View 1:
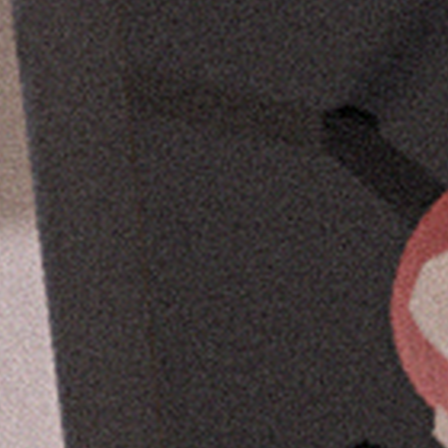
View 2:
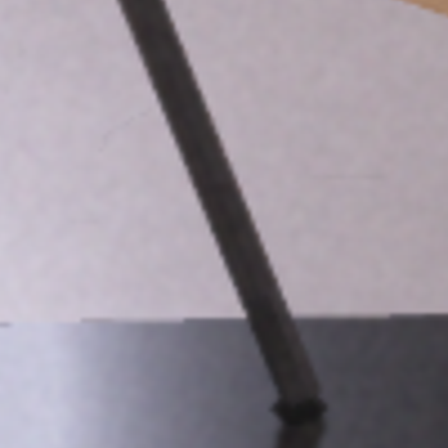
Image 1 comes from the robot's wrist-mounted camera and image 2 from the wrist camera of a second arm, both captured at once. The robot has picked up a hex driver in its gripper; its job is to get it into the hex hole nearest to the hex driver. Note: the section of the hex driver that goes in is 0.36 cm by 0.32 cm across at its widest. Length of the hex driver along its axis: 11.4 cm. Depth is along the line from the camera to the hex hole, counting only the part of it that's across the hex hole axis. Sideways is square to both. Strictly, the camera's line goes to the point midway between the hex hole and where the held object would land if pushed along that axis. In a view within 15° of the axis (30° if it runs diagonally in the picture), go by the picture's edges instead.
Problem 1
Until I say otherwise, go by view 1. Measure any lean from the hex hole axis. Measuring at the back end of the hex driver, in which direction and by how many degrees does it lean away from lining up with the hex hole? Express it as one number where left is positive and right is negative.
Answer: -16°
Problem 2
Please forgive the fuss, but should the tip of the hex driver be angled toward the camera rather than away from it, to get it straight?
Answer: Yes
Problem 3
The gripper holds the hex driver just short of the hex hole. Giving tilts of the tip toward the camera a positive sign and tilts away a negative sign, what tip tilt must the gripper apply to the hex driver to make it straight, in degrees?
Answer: +28°
